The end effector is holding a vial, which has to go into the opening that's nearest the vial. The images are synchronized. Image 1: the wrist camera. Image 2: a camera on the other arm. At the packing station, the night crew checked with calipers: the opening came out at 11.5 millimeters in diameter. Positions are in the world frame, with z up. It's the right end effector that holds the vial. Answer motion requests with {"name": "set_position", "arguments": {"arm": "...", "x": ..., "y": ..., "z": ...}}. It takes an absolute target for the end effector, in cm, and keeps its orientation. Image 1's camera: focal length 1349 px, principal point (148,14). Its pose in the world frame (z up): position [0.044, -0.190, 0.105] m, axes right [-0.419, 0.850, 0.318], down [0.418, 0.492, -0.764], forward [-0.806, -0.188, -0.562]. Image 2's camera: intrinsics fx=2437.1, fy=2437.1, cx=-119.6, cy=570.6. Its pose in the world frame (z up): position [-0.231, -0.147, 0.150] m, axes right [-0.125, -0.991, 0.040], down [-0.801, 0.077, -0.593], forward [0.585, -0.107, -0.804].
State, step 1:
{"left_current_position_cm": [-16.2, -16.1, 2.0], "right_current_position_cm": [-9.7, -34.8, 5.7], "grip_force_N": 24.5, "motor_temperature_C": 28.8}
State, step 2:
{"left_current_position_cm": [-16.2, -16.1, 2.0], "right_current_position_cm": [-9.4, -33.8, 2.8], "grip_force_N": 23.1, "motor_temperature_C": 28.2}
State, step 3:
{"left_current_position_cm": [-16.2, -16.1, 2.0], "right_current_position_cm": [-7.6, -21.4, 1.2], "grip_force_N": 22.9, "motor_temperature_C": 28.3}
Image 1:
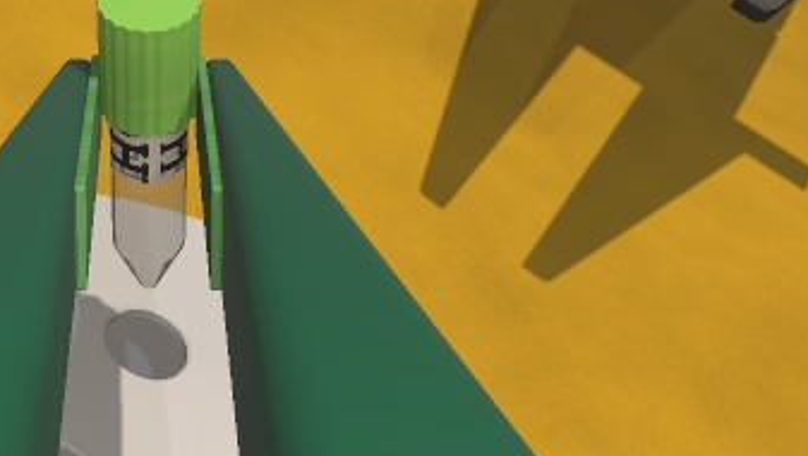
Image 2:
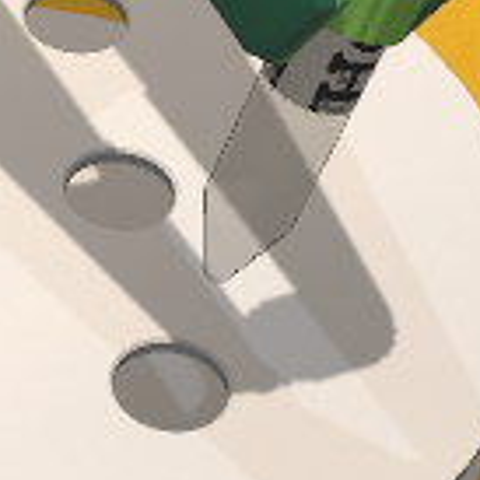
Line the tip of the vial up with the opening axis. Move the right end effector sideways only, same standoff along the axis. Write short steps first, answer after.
Now at [-7.6, -21.4, 1.2]
Move by [-0.3, 0.3, 0.0]
x: -7.6 - 0.3 = -7.9
y: -21.4 + 0.3 = -21.1
z: 1.2 + 0.0 = 1.2
Answer: {"name": "set_position", "arguments": {"arm": "right", "x": -7.9, "y": -21.1, "z": 1.2}}

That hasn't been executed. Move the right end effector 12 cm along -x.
{"name": "set_position", "arguments": {"arm": "right", "x": -19.6, "y": -21.4, "z": 1.2}}
